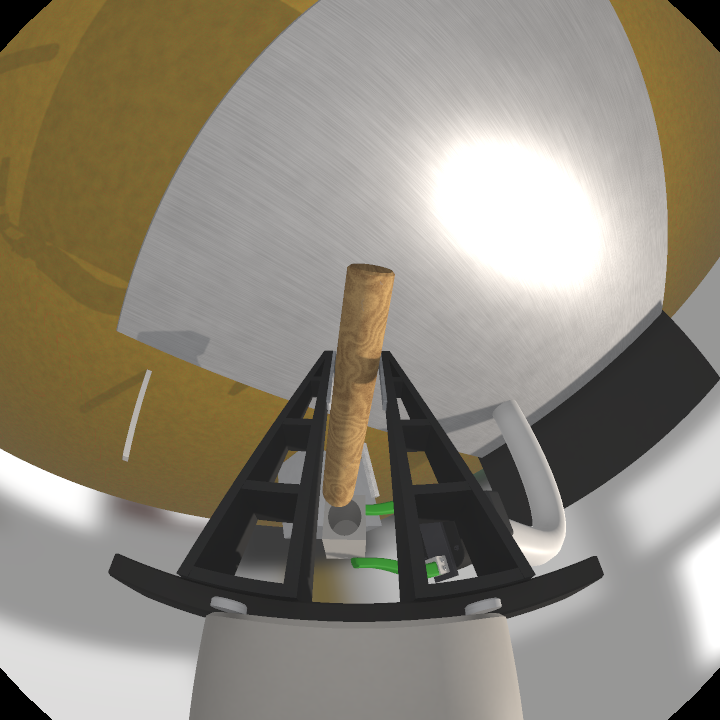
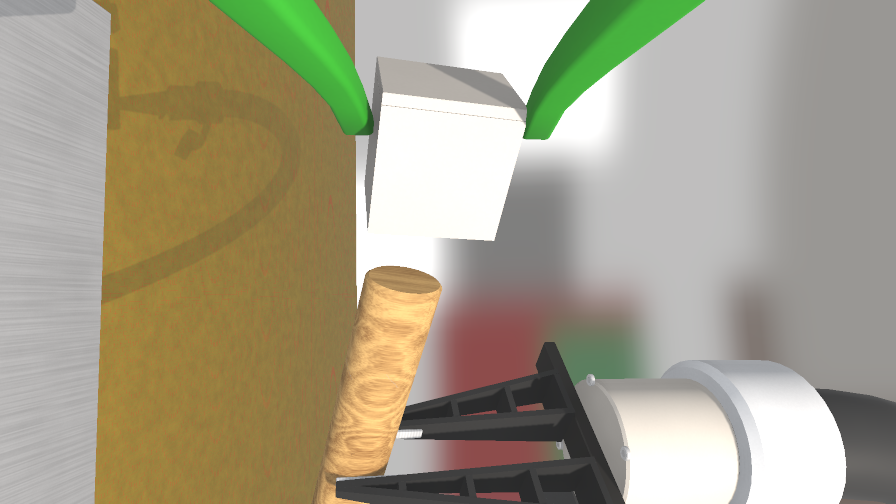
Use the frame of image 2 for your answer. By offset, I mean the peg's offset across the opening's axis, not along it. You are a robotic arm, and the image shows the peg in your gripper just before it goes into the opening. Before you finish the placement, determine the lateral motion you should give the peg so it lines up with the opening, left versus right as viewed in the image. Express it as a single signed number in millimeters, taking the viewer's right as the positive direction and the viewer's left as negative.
+3 mm

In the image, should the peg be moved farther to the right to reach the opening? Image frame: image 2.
Yes

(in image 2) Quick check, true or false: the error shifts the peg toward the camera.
False

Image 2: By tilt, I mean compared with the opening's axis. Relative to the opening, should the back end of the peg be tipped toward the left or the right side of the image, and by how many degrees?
Toward the right side, 5 degrees

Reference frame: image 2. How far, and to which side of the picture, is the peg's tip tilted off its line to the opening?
5° to the right

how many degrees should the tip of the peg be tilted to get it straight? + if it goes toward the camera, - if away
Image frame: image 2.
+9°
